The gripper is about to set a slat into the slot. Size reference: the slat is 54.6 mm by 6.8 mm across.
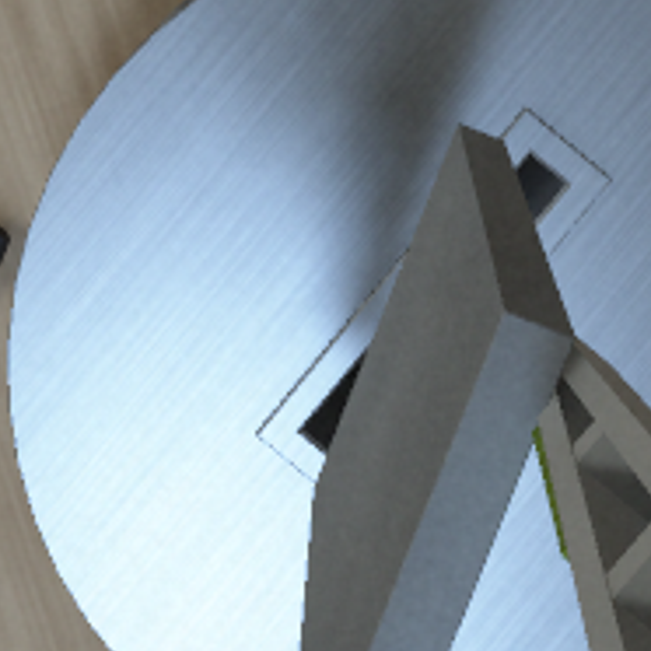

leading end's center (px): (408, 314)
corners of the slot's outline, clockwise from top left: (530, 154), (566, 184), (338, 461), (302, 431)
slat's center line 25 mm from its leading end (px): (413, 397)
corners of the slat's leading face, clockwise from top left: (458, 122), (504, 140), (359, 505), (313, 487)
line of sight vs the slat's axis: 22°
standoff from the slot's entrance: 22.7 mm
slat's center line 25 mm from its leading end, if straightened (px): (420, 389)
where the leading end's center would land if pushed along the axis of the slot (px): (399, 261)
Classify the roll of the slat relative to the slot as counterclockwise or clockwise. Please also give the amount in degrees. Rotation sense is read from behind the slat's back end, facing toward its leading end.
19° counterclockwise
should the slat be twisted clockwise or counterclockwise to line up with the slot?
clockwise
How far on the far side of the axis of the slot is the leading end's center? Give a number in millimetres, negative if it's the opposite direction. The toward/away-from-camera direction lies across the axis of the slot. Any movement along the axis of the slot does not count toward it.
-8.0
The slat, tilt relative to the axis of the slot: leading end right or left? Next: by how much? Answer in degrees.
2° right
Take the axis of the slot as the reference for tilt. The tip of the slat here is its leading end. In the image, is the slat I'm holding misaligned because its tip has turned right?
Yes
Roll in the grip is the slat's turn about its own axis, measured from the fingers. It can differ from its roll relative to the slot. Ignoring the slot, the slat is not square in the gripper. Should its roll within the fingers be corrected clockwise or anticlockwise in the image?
Clockwise
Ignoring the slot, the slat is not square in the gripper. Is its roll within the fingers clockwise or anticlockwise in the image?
Anticlockwise
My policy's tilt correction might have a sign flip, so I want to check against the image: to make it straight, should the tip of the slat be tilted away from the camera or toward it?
The tip should be tilted away from the camera.
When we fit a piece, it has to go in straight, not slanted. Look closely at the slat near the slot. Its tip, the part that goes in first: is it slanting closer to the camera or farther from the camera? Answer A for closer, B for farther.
A
